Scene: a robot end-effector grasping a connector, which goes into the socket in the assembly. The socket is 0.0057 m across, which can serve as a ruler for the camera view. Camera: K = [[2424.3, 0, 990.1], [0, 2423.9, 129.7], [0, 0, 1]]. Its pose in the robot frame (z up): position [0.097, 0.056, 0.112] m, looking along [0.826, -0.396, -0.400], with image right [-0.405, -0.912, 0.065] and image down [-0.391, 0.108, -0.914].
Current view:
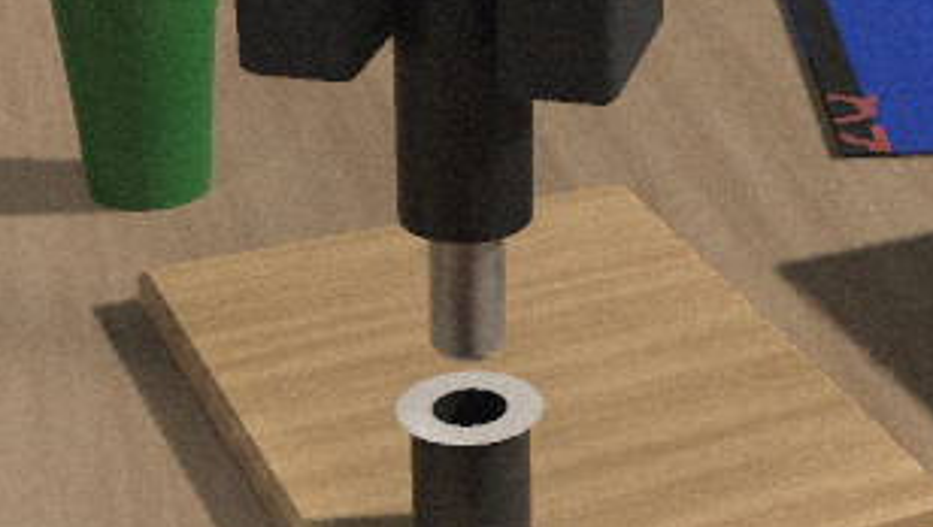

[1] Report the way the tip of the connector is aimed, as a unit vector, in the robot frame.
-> [0.00, 0.01, -1.00]
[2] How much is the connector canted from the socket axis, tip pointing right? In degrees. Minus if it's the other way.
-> 0
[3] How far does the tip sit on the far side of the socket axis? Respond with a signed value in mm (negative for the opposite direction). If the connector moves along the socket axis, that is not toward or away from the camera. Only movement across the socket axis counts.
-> -4.2
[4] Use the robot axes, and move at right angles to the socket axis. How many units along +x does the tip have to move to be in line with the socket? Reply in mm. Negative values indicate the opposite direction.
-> 4.1
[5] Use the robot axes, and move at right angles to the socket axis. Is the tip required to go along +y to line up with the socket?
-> No
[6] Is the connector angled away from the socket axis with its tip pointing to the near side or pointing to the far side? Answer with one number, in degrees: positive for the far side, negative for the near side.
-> 0
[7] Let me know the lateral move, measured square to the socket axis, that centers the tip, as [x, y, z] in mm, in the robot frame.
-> [4.1, -0.9, 0.0]
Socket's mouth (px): (469, 407)
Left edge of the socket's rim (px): (431, 409)
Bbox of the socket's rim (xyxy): [431, 388, 508, 427]
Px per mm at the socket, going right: 13.4
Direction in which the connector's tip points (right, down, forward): [-0.07, 0.91, 0.40]
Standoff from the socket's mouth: 7.4 mm
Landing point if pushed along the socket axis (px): (470, 436)
